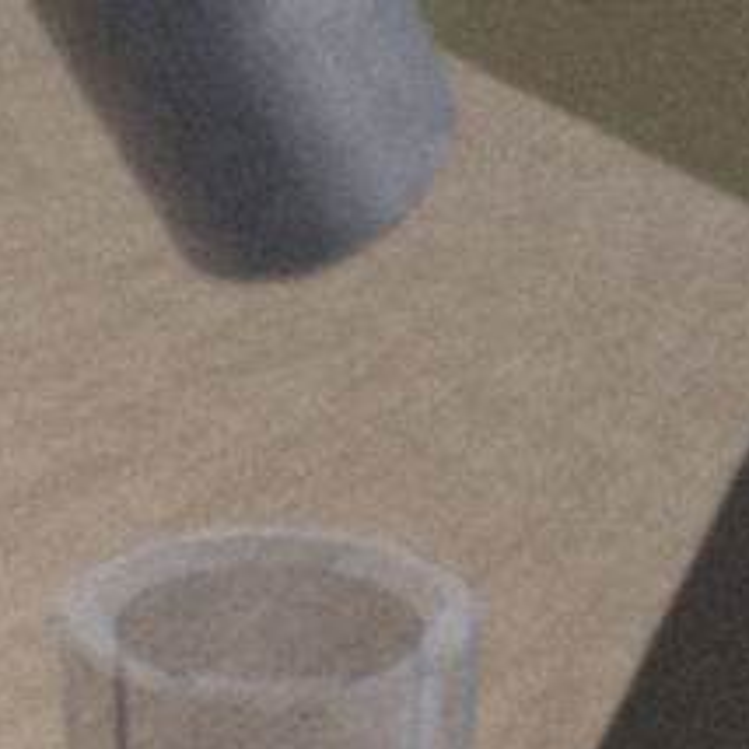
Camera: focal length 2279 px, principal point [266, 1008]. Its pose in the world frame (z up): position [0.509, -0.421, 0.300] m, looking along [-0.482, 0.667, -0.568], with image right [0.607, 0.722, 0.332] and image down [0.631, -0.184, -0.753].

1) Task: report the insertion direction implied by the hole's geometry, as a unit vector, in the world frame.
[0.26, 0.21, -0.94]
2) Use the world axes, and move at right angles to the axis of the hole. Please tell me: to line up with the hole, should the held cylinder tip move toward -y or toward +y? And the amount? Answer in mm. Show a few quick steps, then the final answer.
Move to the right ≈ -2.2 mm, along [0.62, 0.71, 0.33]
Move away from the viewer ≈ -1.6 mm, along [-0.74, 0.67, -0.05]
y: -2.2 × 0.71 + -1.6 × 0.67 = -2.6 mm
Answer: -y, 2.6 mm
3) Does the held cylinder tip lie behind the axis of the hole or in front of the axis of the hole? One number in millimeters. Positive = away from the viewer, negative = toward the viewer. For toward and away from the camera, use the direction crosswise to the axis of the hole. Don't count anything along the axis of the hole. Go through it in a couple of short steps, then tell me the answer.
Leading end at [323, 187], hole at [268, 603]
Gap along the axis ≈ 18.6 mm
Pushed straight in, it lands at [315, 589]
Its miss has a component of 13.6 px away from the viewer
Scale that way ≈ 8.47 px/mm
Offset = 13.6 / 8.47 = 1.6 mm
Answer: +1.6
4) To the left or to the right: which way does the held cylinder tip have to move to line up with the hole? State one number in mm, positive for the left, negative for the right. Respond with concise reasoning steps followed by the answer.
Leading end at [323, 187], hole at [268, 603]
Gap along the axis ≈ 18.6 mm
Pushed straight in, it lands at [315, 589]
Its miss has a component of 46.5 px to the right
Scale that way ≈ 21.09 px/mm
Offset = 46.5 / 21.09 = 2.2 mm
Answer: +2.2
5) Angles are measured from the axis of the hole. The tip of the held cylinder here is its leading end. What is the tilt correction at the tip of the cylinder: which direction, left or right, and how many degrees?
Left, 25°
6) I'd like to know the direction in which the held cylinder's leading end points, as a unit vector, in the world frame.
[0.21, 0.72, -0.66]
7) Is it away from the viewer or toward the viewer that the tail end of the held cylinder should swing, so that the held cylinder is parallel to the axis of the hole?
away
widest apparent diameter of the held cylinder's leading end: 261 px
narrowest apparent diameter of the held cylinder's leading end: 147 px
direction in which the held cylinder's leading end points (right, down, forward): [0.43, 0.50, 0.76]
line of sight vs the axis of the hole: 67°
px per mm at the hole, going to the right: 21.2
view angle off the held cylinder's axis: 56°
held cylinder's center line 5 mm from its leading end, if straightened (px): [325, 64]
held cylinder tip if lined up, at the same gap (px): [271, 196]
